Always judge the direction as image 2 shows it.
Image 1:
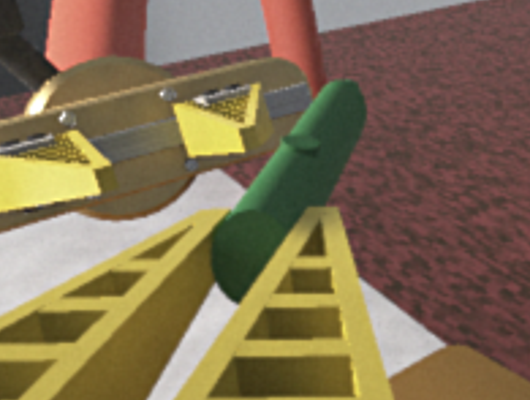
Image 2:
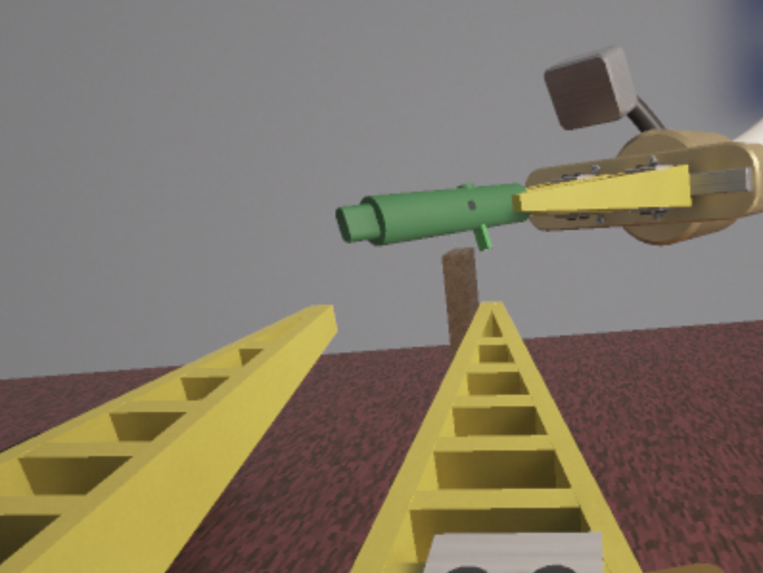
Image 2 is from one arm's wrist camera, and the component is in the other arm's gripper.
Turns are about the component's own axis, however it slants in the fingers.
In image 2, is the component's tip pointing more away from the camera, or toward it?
Toward
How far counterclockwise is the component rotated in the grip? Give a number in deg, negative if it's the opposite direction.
+12.9
